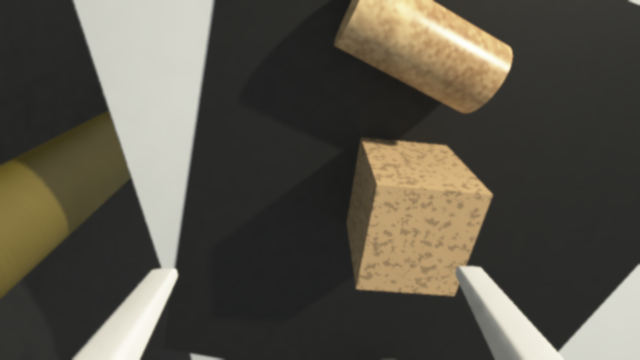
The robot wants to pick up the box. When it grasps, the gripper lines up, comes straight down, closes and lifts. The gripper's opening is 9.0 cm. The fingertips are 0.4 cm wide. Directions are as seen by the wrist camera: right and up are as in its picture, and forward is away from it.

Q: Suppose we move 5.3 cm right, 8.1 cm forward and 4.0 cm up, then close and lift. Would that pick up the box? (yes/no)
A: no
